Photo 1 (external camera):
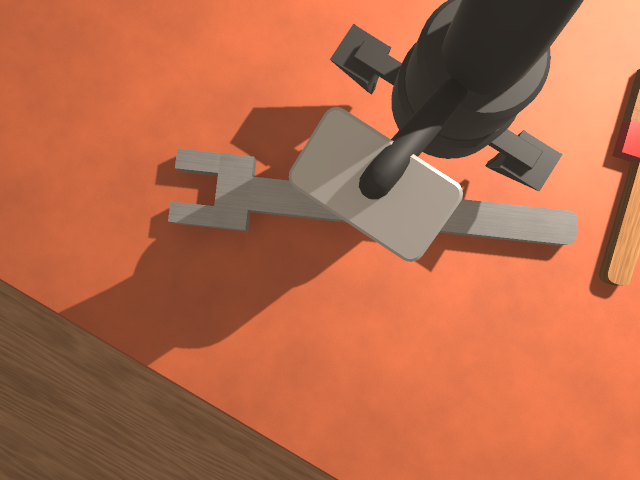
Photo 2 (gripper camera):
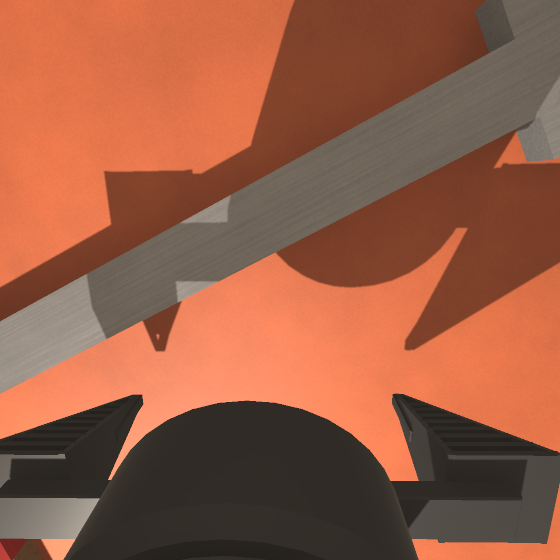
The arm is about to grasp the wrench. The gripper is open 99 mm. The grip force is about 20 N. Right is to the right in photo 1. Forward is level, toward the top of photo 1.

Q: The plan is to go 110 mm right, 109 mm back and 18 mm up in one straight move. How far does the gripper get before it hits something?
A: All the way
